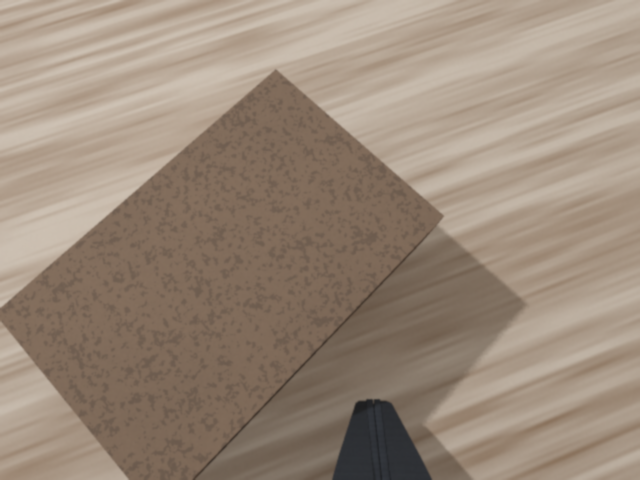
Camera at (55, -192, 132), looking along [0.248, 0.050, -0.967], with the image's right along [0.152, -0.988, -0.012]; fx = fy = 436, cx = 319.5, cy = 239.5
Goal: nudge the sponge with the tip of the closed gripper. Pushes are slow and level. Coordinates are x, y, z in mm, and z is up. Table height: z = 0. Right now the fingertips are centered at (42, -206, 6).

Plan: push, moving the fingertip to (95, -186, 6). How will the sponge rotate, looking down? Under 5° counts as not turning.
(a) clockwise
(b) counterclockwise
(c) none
b
